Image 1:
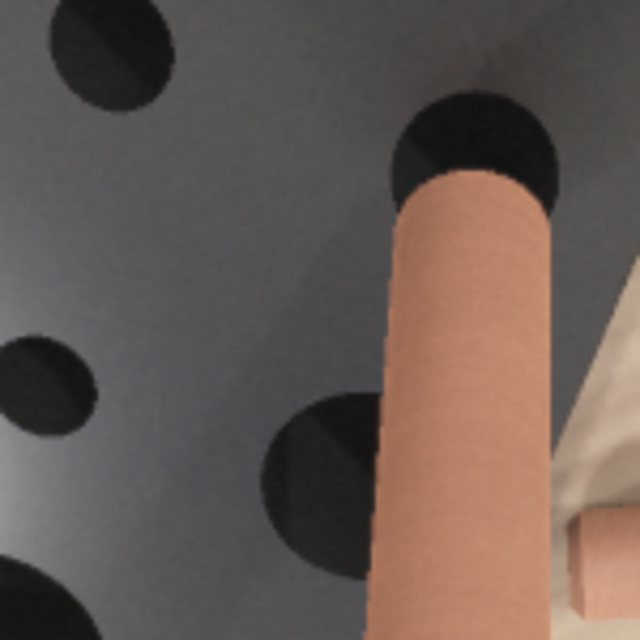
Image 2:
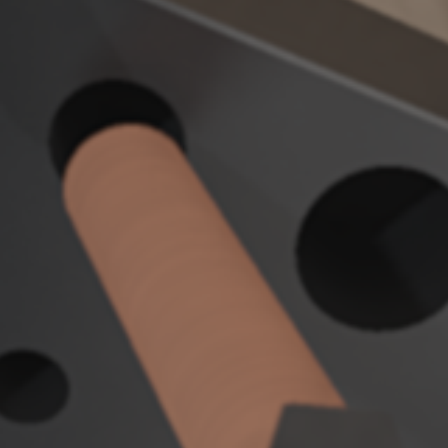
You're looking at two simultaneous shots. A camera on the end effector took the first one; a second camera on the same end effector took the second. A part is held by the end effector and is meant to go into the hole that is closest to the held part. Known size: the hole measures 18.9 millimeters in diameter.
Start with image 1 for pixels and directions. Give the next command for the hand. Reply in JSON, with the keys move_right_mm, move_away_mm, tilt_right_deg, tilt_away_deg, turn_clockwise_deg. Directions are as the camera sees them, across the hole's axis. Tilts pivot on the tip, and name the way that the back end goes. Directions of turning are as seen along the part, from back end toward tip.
{"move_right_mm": 0.2, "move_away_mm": -1.1, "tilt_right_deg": 1, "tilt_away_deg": -15, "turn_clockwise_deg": 0}
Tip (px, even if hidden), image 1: [472, 227]
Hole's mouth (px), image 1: [474, 179]
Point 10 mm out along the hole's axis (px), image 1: [474, 214]
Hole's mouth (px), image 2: [117, 146]
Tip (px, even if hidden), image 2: [123, 180]
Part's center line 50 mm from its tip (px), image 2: [233, 374]
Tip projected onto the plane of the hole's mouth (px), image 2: [125, 148]
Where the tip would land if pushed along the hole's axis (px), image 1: [473, 189]
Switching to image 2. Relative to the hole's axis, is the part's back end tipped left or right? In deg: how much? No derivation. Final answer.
Right, 15.1 deg
